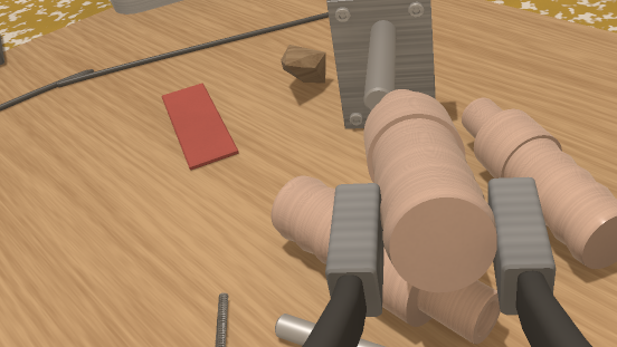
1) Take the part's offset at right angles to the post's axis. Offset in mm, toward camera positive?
2.0 mm
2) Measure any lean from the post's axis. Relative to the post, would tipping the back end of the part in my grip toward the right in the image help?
No
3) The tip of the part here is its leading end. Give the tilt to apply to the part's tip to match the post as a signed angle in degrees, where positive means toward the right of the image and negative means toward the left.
+6°
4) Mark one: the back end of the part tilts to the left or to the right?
right
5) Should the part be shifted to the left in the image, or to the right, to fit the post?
It should be shifted to the left.
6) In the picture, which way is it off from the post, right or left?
right
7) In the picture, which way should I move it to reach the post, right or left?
left
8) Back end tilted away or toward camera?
toward
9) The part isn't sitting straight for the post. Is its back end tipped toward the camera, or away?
Toward
